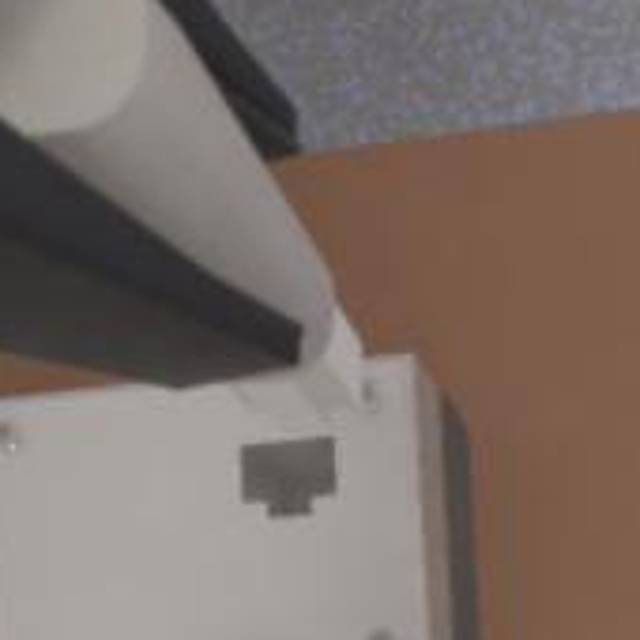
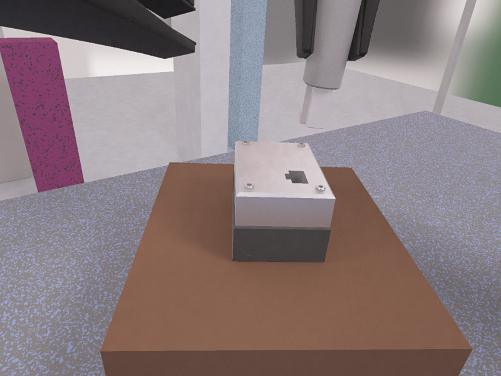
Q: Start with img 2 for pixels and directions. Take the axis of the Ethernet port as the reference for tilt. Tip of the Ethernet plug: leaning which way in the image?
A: Left

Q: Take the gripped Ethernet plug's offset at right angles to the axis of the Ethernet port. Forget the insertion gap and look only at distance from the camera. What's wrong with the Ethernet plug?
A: Too close to the camera.

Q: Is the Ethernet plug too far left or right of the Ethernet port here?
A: right

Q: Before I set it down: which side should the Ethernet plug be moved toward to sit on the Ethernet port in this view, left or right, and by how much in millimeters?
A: Left, 3 millimeters

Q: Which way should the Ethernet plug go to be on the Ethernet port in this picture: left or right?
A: left
